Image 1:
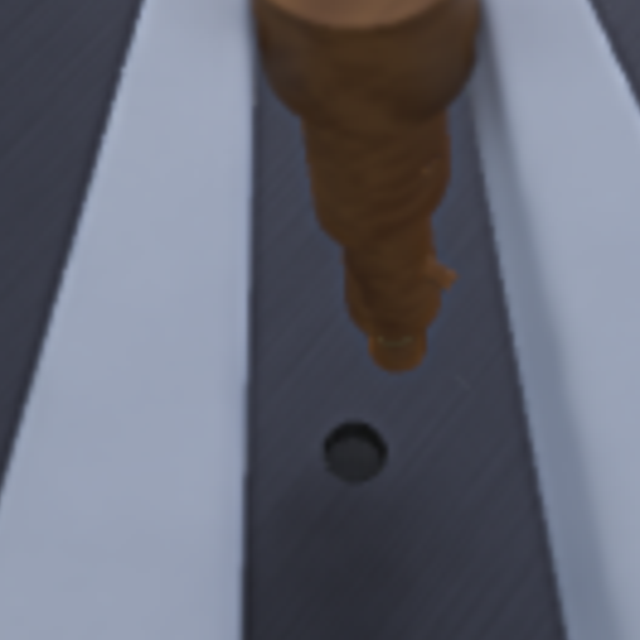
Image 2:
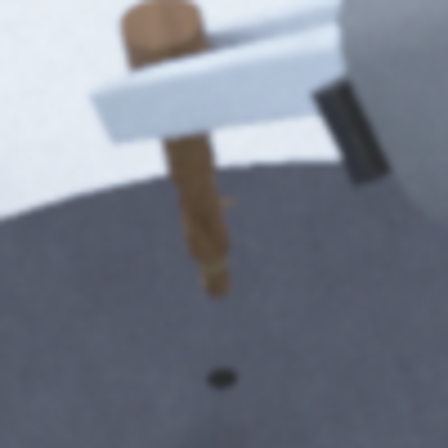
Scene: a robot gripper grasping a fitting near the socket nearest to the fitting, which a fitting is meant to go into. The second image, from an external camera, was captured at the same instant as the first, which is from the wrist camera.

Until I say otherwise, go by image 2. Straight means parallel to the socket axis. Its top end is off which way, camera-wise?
Toward the camera.
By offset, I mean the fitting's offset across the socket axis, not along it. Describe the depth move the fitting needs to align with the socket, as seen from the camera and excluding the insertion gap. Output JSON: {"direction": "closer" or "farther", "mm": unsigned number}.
{"direction": "closer", "mm": 3.4}
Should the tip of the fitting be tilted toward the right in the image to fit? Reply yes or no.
no
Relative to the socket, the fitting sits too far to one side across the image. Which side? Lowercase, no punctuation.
right
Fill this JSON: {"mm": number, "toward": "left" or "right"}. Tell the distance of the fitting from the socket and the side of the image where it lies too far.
{"mm": 0.9, "toward": "right"}
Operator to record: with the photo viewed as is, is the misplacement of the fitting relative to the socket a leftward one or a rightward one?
Rightward
